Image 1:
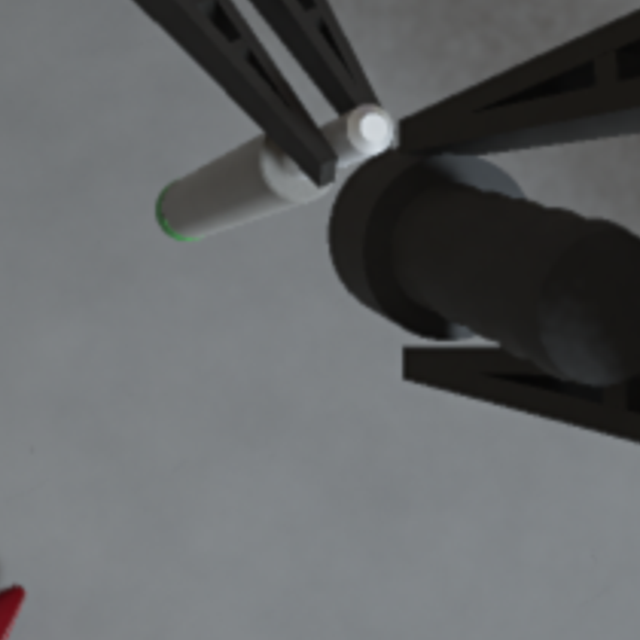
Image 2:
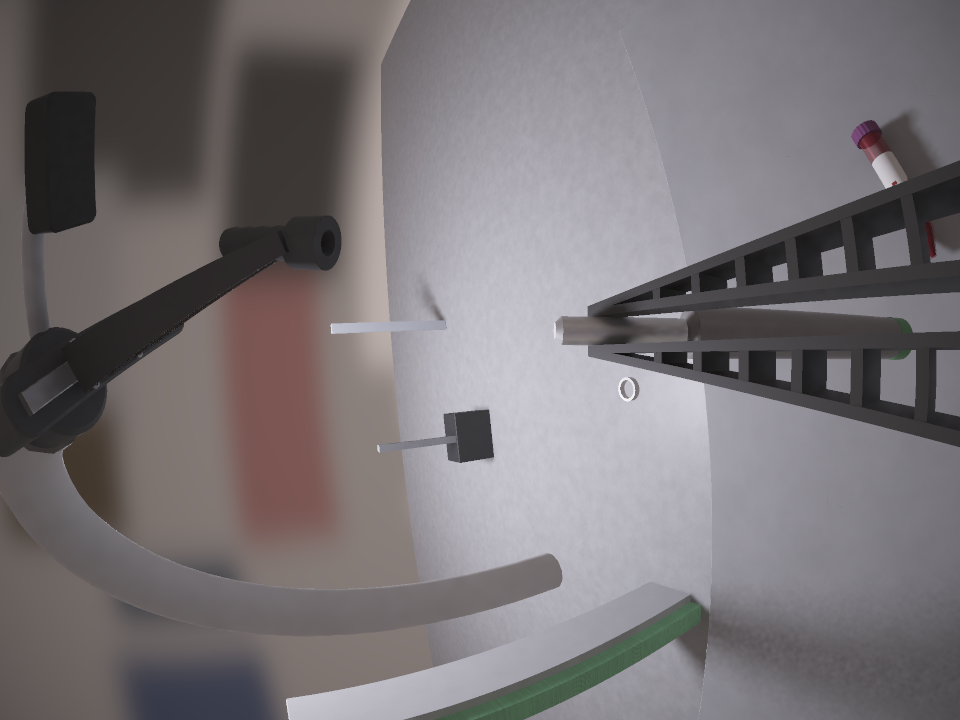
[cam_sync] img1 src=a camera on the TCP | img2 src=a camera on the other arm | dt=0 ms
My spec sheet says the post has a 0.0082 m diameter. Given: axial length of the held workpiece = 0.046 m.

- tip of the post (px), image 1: (374,127)
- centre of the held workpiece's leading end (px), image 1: (410,232)
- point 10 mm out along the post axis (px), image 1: (396,118)
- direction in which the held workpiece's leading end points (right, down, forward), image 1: [-0.08, -0.19, 0.98]
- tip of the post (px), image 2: (554,330)
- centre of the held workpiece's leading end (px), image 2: (328,243)
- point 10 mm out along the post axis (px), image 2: (519,330)
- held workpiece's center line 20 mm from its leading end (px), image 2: (280,242)
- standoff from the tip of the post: 71.0 mm
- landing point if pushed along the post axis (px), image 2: (548,237)
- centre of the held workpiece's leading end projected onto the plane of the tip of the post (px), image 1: (240,267)

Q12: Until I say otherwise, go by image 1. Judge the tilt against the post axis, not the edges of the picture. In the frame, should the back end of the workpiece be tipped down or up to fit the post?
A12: up

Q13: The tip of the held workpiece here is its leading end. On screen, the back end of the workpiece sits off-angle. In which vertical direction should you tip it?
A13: Up

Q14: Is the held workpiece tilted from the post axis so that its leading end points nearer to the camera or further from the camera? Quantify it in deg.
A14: 6 deg further

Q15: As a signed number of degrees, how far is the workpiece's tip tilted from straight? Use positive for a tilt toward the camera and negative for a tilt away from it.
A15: -6°

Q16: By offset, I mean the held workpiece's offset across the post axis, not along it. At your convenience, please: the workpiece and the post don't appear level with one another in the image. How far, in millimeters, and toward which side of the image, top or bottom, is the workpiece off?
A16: Toward the bottom, 14.0 mm

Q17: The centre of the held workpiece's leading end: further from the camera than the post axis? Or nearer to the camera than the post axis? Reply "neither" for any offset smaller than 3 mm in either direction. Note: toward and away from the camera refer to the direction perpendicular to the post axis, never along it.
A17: nearer

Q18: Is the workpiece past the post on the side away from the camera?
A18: No
